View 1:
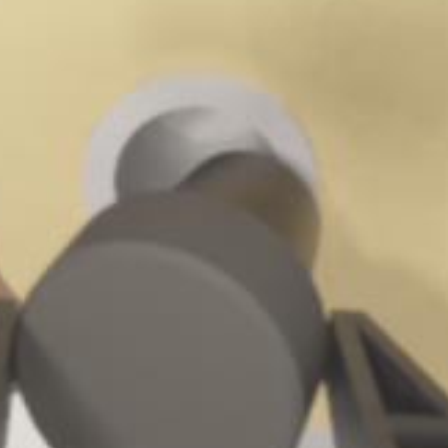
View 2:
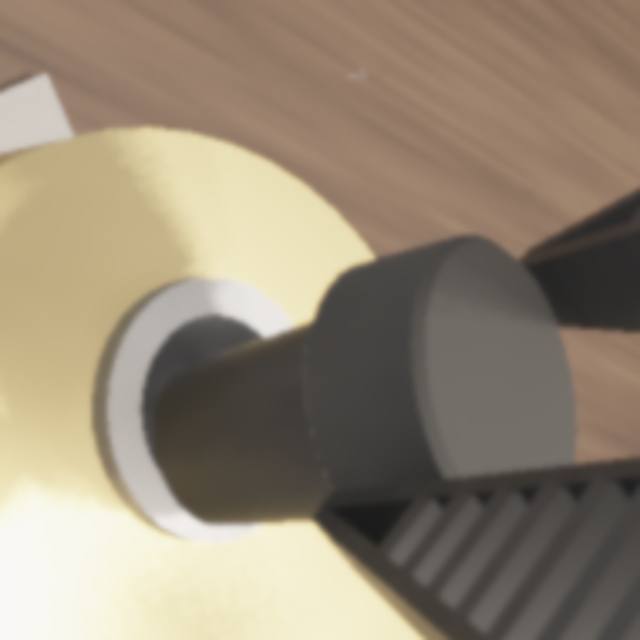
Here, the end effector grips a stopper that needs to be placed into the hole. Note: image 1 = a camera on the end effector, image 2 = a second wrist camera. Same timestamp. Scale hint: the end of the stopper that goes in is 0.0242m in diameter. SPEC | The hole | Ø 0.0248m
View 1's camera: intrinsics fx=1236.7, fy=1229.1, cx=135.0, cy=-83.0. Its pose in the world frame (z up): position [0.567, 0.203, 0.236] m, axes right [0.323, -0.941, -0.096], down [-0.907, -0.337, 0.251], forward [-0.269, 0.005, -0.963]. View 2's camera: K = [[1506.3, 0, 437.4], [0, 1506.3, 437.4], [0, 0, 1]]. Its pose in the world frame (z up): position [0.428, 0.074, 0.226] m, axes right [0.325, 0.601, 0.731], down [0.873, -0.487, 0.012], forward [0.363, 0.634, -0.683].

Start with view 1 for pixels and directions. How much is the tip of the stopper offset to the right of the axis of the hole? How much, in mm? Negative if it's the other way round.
7.5
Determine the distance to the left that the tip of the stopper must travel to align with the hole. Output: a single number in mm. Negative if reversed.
7.5
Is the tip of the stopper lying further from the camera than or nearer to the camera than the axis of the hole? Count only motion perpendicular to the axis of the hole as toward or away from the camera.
Further
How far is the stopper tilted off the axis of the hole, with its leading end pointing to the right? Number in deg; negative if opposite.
14.5
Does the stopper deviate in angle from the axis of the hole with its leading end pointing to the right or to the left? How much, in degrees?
Right, 14.5 degrees
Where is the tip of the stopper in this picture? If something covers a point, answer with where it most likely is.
(249, 218)
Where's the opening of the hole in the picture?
(198, 185)
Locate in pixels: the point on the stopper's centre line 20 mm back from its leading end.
(208, 287)
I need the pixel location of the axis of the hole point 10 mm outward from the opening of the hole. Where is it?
(194, 218)
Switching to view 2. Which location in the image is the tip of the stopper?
(211, 445)
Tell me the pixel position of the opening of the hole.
(219, 409)
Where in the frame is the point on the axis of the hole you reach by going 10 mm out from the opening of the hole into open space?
(270, 409)
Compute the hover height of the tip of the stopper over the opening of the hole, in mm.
6.1 mm
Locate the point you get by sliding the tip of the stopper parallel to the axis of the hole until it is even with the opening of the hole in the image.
(180, 444)
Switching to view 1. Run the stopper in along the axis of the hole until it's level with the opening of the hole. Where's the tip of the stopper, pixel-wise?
(249, 197)
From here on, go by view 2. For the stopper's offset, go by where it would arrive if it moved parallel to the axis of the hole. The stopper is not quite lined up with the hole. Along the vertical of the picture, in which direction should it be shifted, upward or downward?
Upward
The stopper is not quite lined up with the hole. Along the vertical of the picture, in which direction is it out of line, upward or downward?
Downward
